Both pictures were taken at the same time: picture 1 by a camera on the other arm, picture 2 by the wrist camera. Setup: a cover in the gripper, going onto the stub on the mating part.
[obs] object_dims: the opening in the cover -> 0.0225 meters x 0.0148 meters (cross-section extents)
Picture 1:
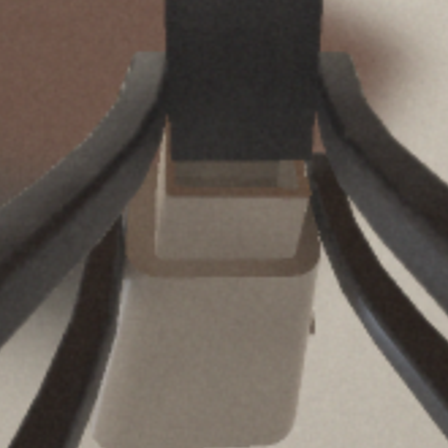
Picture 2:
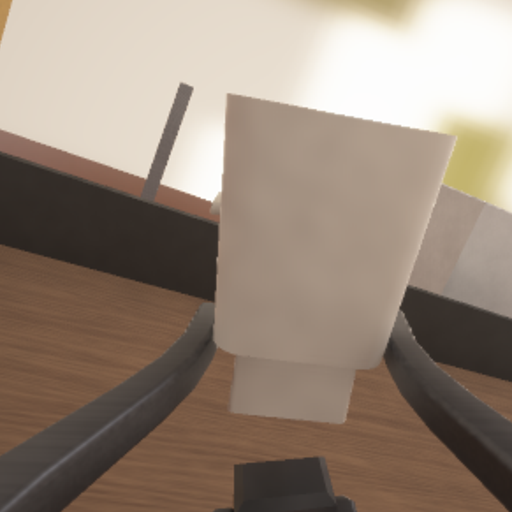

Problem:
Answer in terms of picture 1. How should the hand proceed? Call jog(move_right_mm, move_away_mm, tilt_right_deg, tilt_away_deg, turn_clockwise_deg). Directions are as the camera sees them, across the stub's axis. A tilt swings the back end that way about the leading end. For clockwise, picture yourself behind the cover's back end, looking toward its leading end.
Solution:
jog(1.2, -10.0, 8, 0, -5)

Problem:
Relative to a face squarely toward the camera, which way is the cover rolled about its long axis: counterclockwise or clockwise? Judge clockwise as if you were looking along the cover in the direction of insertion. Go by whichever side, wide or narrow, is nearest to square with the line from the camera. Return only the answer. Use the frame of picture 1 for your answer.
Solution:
Clockwise

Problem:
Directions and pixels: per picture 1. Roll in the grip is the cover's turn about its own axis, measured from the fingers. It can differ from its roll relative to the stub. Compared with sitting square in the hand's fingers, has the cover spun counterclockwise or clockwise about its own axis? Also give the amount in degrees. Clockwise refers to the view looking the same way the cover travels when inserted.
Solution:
Counterclockwise, 4°
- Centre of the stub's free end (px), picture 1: [242, 136]
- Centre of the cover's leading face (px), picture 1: [235, 155]
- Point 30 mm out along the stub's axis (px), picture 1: [240, 257]
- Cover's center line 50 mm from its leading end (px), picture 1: [203, 322]
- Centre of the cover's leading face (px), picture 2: [286, 393]
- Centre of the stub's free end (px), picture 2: [283, 477]
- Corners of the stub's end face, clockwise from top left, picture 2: [242, 463], [318, 456], [327, 491], [243, 500]
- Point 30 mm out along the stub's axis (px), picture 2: [288, 359]
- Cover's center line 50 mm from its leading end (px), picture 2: [323, 193]
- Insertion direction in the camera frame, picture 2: [-0.05, 0.97, 0.24]
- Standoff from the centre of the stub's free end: 14.7 mm
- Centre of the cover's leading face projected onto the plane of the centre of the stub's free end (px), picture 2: [284, 445]
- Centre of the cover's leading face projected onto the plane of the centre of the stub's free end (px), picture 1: [235, 95]
